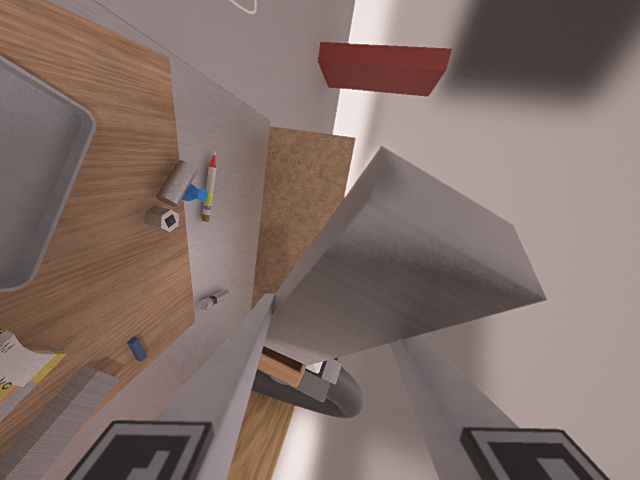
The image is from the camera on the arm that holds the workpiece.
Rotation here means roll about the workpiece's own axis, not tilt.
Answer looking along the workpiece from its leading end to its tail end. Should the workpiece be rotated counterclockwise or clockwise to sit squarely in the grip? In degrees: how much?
Clockwise, 17°

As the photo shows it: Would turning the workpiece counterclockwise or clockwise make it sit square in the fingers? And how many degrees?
Counterclockwise, 17°

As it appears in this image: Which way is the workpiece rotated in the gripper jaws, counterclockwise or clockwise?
Clockwise
